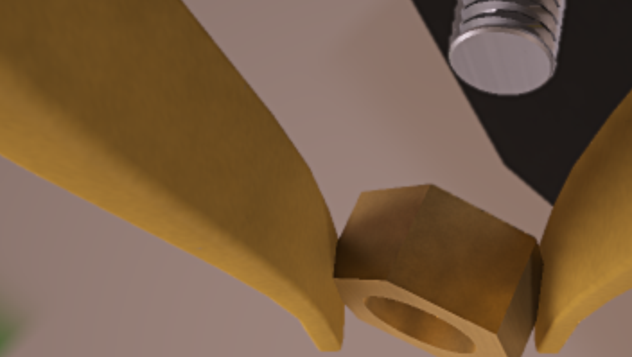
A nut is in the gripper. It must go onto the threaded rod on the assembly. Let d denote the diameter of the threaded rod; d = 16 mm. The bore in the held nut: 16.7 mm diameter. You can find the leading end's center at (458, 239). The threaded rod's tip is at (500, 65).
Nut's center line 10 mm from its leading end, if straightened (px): (447, 307)
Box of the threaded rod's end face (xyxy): [451, 32, 550, 94]

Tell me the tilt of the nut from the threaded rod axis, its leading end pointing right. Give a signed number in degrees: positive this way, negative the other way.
13.9

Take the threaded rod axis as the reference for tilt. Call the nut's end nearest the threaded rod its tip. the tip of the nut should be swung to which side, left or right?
left
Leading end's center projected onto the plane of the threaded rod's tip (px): (487, 64)
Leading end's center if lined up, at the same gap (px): (472, 240)
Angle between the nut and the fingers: 89.8°
